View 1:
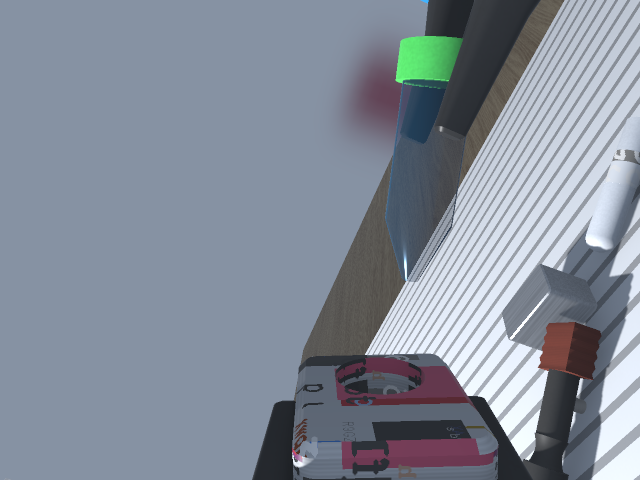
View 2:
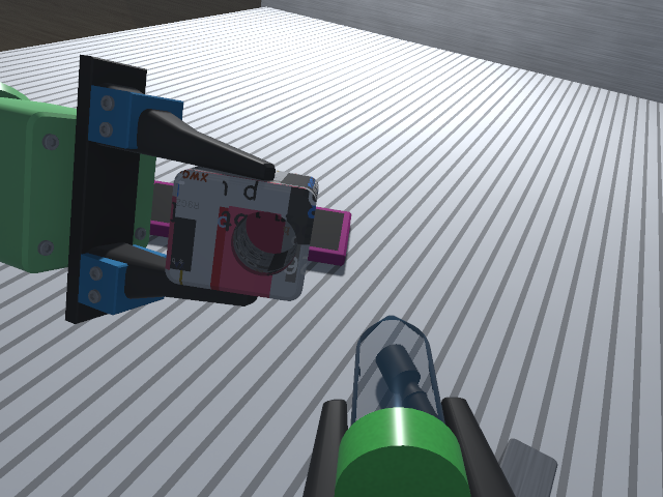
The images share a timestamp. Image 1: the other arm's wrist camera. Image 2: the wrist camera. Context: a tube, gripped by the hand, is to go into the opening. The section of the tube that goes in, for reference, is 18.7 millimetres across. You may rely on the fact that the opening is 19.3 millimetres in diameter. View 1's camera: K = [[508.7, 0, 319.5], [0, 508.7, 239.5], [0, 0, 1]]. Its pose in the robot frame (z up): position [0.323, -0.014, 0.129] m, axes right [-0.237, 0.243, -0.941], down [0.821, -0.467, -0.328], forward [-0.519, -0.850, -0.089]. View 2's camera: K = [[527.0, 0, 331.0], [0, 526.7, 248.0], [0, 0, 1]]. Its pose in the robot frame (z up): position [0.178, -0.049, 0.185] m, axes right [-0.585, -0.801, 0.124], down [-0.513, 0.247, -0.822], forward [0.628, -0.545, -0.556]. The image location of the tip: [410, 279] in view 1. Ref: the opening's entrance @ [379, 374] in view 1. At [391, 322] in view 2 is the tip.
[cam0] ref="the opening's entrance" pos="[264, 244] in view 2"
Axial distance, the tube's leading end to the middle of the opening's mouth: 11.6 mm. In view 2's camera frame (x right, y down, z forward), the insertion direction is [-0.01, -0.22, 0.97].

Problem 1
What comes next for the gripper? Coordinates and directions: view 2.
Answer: Swing the tube's rear end 5 degrees right and 6 degrees to the near side, pivoting on its tip. Shift the tube 37 mm left and 19 mm to the near side. Then push it straight in.

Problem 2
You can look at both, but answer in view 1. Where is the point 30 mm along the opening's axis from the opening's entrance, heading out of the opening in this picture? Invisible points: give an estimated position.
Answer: [379, 236]

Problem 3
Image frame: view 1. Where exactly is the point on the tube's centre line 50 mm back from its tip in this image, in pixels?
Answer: [435, 100]

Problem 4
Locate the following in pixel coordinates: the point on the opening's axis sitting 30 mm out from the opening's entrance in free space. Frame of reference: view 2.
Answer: [249, 271]

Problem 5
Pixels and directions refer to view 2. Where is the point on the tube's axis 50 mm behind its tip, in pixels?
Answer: [398, 443]

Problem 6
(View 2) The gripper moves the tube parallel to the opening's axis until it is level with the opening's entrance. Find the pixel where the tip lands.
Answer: [386, 308]

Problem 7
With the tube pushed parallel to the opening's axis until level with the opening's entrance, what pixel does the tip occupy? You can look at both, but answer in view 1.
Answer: [409, 318]

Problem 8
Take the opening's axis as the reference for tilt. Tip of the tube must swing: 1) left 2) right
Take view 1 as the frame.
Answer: 2

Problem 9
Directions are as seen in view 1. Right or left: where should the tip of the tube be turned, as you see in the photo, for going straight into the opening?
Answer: right
